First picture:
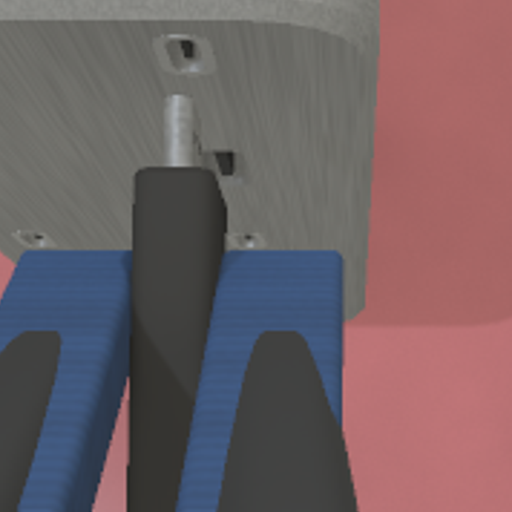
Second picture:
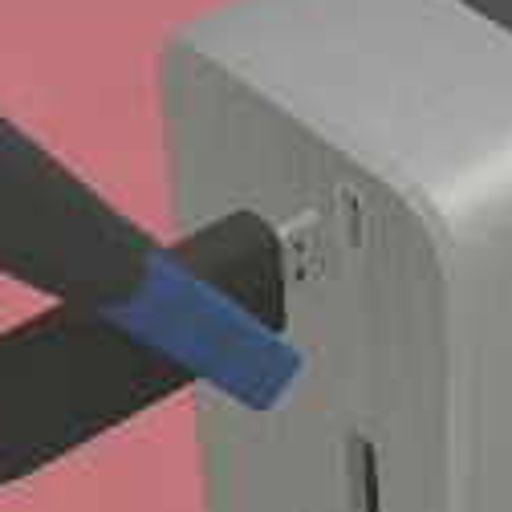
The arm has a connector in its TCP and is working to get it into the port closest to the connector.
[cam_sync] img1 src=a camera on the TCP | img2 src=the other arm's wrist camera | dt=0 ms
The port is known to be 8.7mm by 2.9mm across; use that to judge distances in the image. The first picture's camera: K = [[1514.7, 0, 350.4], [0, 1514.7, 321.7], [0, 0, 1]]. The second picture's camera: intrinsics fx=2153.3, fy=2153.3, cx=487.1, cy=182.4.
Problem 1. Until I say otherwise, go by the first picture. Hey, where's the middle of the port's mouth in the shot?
(185, 55)
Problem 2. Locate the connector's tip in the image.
(183, 106)
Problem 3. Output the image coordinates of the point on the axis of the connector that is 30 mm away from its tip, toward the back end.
(177, 456)
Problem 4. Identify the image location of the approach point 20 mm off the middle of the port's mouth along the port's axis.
(180, 283)
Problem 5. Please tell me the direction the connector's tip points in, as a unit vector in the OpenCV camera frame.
[0.00, -0.99, 0.15]
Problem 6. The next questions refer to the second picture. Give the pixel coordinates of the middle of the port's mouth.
(351, 222)
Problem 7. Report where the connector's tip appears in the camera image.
(317, 241)
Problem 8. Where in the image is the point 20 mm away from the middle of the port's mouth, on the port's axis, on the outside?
(199, 304)
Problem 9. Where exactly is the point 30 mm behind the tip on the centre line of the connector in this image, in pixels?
(79, 369)
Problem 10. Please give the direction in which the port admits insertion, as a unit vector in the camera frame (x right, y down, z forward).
[0.74, -0.41, 0.53]
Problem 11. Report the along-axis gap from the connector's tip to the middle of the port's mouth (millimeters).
5 mm
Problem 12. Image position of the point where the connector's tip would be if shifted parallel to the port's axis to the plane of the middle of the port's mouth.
(351, 223)
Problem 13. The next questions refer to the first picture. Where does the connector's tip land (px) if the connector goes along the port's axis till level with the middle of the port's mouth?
(184, 56)
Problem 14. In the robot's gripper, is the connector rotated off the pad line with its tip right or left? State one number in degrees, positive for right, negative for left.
0
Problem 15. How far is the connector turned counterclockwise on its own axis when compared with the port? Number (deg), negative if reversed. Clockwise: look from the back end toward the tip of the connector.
0
